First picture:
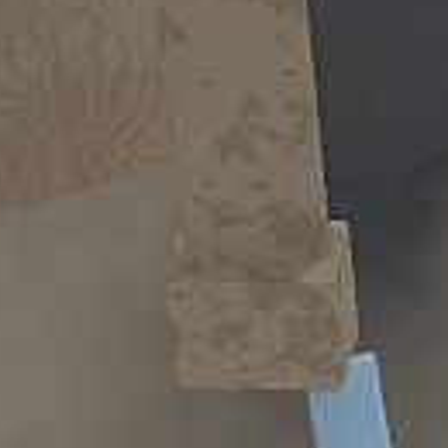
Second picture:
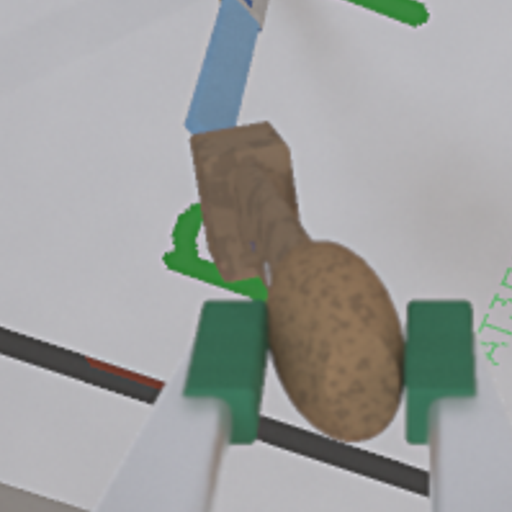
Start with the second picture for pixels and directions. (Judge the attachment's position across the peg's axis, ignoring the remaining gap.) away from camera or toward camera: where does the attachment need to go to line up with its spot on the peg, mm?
toward camera, 4.9 mm
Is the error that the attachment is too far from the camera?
Yes
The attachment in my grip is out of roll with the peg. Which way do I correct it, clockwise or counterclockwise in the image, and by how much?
Counterclockwise, by 35°.
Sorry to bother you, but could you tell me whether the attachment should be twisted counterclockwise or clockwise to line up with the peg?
Counterclockwise
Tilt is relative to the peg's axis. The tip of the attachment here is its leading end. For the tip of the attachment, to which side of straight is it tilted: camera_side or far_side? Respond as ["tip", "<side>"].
["tip", "far_side"]
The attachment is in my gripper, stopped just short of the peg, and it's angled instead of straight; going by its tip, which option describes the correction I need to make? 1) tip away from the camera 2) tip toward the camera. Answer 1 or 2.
2
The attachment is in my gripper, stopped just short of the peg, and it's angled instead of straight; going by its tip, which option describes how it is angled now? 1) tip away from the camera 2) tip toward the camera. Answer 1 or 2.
1
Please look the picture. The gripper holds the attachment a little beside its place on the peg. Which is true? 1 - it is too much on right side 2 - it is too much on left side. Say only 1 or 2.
1
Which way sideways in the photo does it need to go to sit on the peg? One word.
left
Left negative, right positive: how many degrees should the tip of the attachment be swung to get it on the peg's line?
12°
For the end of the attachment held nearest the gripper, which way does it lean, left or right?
right
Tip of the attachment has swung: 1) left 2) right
1
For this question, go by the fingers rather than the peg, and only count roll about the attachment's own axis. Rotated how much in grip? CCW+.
+7°
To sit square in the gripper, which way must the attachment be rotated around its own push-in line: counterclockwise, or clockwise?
It must be rotated clockwise, by 7 degrees.
